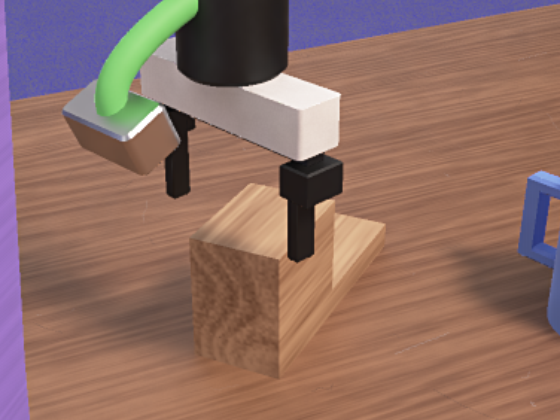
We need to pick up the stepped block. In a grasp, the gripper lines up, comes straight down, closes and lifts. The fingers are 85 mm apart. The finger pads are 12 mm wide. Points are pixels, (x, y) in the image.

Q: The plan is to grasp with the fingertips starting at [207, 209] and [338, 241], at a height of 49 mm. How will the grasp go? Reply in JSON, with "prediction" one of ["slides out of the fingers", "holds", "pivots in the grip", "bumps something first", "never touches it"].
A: {"prediction": "holds"}
